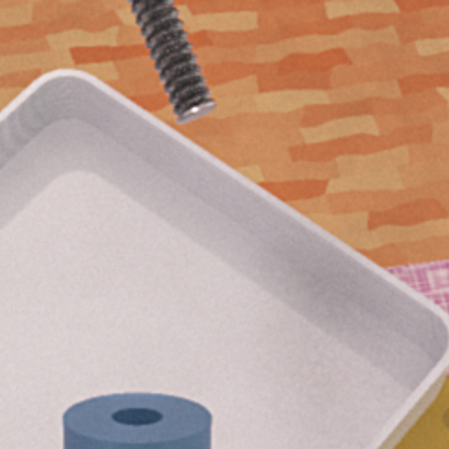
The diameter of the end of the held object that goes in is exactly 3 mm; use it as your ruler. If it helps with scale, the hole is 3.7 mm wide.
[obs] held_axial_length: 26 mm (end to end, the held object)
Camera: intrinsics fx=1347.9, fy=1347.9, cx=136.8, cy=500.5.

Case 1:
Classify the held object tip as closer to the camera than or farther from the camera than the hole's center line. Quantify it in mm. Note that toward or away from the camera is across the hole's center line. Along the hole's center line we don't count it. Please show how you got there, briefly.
Tip at x=197, y=115, hole at x=137, y=416
Gap along the axis ≈ 20.9 mm
Pushed straight in, it lands at x=192, y=415
Its miss has a component of 1.3 px farther from the camera
Scale that way ≈ 4.71 px/mm
Offset = 1.3 / 4.71 = 0.3 mm
=> 0.3 mm farther
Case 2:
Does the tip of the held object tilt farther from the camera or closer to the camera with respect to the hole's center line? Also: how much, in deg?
17° closer
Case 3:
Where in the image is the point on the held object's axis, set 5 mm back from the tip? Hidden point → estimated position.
x=168, y=43
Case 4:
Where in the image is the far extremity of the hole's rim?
x=137, y=407
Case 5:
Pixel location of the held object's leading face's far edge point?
x=199, y=118
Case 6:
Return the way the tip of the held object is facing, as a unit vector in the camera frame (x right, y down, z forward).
[0.39, 0.92, 0.09]
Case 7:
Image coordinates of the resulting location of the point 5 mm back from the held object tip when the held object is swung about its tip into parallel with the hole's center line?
x=198, y=35
